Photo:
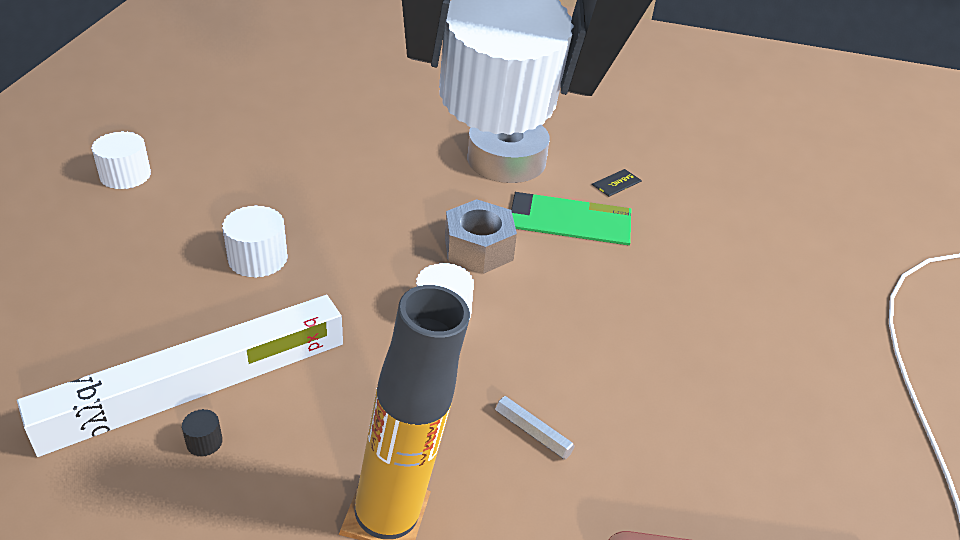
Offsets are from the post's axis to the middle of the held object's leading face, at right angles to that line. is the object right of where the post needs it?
yes
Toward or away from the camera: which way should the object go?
Away from the camera
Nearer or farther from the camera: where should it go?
farther
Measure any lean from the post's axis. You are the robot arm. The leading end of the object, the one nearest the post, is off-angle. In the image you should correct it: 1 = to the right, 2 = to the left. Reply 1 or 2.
2
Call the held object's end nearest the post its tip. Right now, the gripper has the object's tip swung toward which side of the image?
Right
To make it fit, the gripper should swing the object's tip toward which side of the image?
Left
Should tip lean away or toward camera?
toward
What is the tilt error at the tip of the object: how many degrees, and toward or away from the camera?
10° away from the camera
